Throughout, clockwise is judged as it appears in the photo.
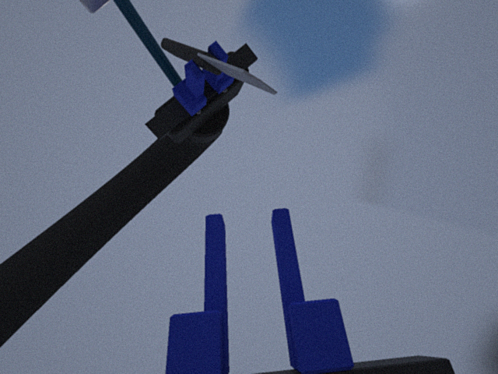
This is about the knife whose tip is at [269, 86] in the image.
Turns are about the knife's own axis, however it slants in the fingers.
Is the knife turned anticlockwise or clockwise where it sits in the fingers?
anticlockwise
